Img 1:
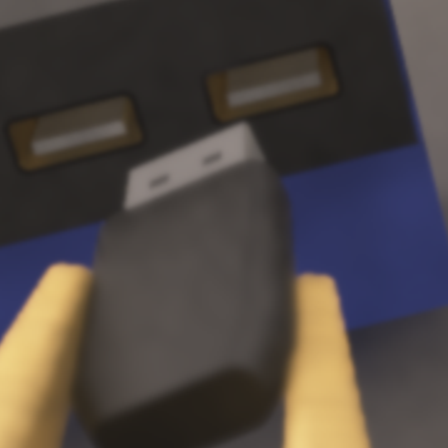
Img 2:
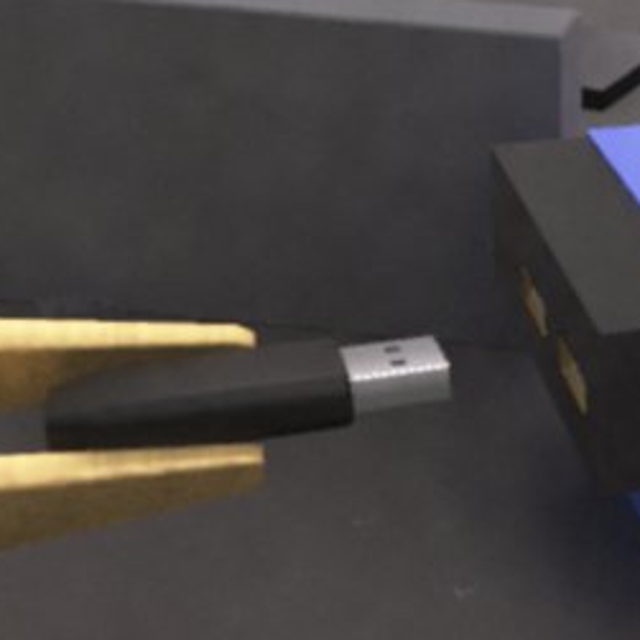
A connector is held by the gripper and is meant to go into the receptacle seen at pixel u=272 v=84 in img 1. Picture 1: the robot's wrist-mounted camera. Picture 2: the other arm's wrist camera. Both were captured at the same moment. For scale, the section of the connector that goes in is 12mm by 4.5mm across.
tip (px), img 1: (197, 165)
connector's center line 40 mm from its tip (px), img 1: (184, 386)
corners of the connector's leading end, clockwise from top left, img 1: (129, 170), (245, 120), (265, 160), (150, 210)
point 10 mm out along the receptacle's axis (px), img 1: (274, 120)
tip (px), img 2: (442, 366)
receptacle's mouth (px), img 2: (572, 373)
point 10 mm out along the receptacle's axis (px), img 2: (493, 385)
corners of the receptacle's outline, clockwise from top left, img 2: (559, 332), (585, 380), (585, 417), (560, 367)
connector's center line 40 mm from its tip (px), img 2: (95, 415)
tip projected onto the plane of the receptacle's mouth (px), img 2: (557, 349)
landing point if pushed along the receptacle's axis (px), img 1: (201, 108)
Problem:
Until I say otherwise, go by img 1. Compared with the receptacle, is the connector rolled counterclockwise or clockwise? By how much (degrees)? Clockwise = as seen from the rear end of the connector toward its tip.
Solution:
counterclockwise, 10°
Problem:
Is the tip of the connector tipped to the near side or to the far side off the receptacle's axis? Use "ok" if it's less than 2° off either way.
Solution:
ok
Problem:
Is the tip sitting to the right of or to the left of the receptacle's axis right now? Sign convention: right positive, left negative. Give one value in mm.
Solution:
-7.2
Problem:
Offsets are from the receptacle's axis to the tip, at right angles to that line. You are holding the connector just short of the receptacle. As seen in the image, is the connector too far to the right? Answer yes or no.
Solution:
No
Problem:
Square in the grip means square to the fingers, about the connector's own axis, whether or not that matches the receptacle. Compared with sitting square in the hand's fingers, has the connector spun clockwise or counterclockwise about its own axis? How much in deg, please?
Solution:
counterclockwise, 26°
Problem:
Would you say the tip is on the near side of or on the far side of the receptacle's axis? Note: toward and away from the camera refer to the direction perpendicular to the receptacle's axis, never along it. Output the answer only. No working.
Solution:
far side
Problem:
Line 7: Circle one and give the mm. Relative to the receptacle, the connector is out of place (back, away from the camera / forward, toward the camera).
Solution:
Back, away from the camera, 2.6 mm
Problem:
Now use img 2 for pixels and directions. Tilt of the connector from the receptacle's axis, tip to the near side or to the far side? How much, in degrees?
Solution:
0°
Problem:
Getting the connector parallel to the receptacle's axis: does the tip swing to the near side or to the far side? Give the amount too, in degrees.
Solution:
0°
